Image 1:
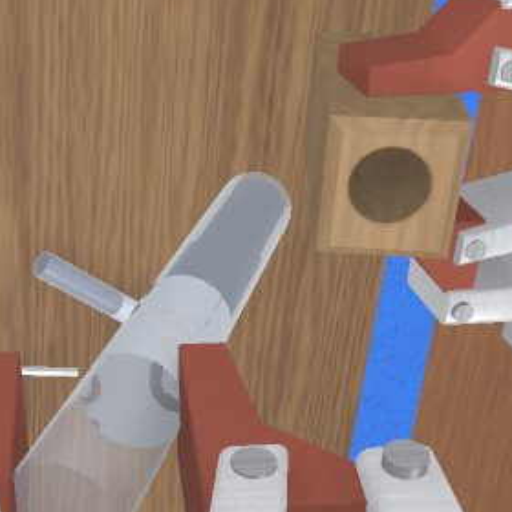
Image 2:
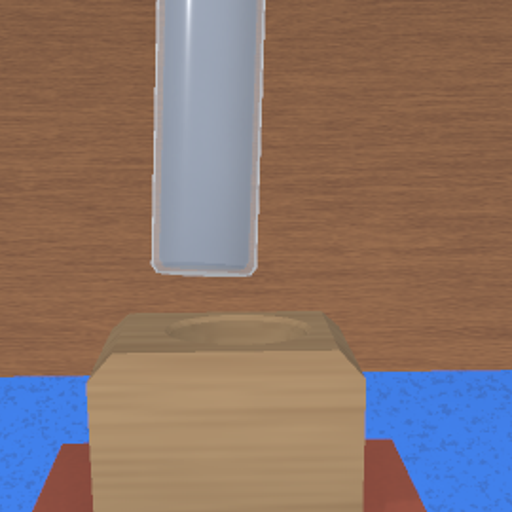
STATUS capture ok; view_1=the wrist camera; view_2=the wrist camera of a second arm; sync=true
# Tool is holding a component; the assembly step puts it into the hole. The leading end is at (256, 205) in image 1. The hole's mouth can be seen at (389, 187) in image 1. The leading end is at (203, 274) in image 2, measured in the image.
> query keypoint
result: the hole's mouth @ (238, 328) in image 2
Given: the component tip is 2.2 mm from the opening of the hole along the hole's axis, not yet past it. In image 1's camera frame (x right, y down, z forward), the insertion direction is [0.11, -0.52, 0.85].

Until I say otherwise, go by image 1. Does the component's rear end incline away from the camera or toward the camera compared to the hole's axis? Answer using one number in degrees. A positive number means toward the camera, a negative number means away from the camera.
5

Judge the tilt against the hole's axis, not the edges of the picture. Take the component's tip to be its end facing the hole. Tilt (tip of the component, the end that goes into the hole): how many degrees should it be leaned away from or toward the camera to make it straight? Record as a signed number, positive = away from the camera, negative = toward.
-5°

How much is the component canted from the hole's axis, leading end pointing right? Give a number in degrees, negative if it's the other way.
11

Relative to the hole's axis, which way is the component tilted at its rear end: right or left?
Left

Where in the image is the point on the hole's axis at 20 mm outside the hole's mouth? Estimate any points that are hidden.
(402, 231)

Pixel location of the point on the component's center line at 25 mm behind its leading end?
(225, 254)

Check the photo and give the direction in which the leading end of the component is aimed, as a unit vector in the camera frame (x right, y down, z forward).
[0.31, -0.45, 0.83]

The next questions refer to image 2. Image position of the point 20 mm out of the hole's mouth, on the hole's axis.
(236, 137)

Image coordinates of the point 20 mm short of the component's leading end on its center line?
(208, 115)

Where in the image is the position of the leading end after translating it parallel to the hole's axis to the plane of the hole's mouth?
(204, 290)

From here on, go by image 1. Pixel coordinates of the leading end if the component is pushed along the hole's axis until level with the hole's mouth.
(256, 201)

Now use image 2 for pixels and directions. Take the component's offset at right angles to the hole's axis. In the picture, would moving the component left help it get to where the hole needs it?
No
